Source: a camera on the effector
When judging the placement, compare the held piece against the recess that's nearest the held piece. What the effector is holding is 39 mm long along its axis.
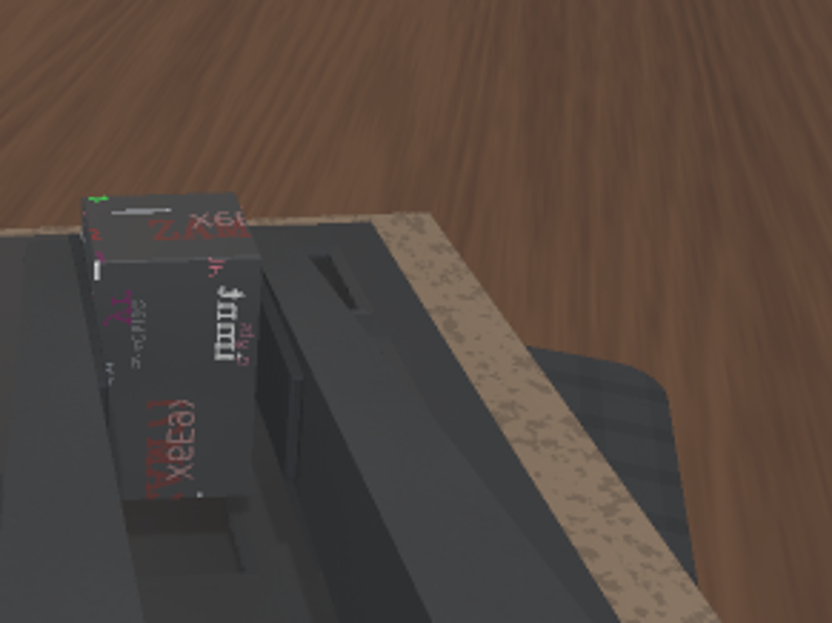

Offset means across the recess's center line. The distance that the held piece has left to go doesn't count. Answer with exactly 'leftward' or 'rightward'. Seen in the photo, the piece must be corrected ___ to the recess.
leftward
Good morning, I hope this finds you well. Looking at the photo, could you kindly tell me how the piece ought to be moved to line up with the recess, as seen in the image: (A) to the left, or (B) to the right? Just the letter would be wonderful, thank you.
A
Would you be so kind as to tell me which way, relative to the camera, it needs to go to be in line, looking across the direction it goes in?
Toward the camera
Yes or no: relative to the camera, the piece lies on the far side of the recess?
Yes
